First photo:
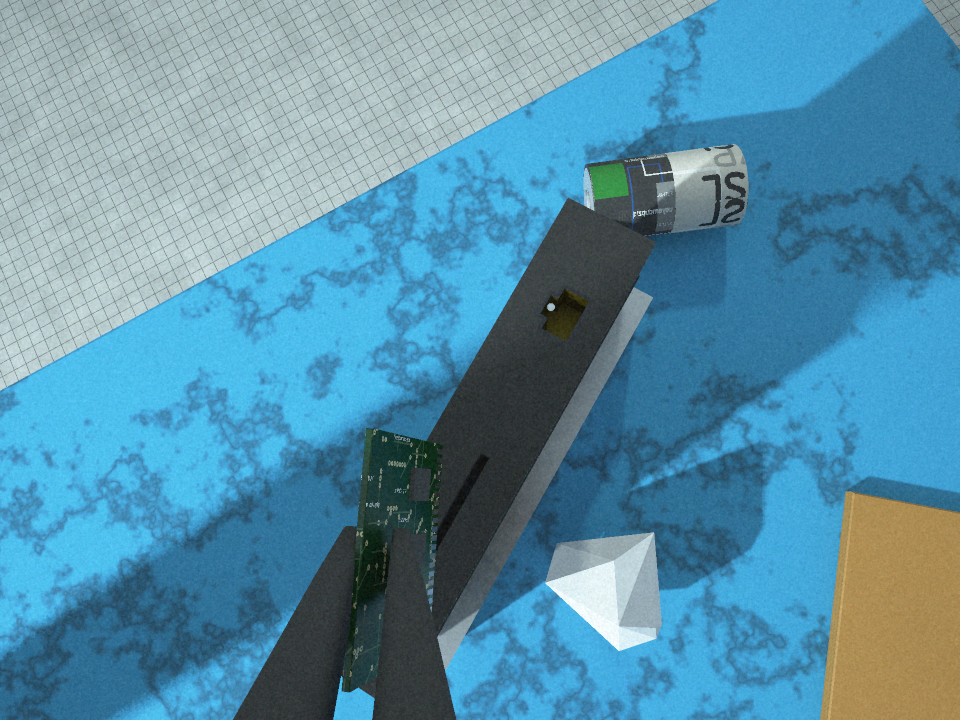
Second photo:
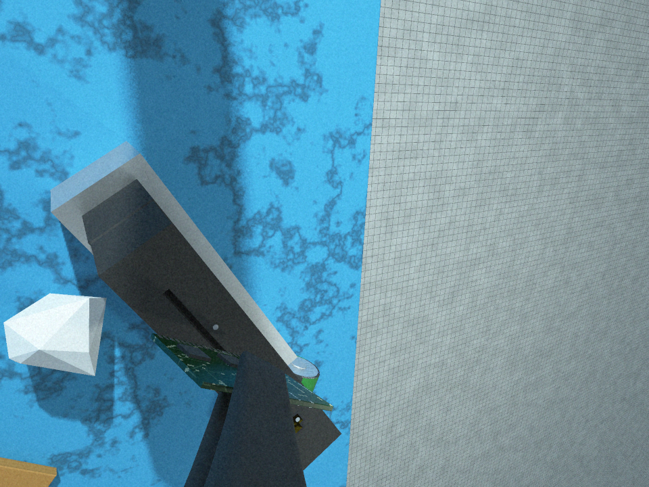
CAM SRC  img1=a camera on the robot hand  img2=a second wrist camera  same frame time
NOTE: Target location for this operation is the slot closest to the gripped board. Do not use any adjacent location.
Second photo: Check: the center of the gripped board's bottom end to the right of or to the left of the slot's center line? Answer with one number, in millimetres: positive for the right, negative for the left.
0

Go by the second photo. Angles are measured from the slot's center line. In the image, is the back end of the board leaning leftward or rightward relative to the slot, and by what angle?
Rightward, 11°

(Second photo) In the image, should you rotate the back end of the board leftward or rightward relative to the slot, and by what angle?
Leftward, 11°

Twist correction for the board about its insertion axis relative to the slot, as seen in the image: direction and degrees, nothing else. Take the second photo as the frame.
clockwise 27°

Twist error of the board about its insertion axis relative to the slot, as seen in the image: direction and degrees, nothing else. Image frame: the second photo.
counterclockwise 27°

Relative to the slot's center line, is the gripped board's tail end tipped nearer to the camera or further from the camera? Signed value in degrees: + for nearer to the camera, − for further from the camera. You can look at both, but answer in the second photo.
+5
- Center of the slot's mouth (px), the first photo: (438, 536)
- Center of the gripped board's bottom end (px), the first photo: (433, 542)
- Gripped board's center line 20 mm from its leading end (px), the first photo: (400, 547)
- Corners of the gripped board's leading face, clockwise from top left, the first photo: (437, 446), (443, 446), (429, 643), (423, 642)
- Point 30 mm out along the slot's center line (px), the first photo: (417, 551)
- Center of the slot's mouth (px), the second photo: (205, 334)
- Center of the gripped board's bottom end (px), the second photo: (213, 350)
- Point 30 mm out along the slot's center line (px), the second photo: (233, 381)
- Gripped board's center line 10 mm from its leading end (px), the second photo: (227, 360)
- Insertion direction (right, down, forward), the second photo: [-0.51, -0.31, 0.80]
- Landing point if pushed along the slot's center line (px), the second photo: (204, 335)
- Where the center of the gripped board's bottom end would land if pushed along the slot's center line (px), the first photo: (440, 537)
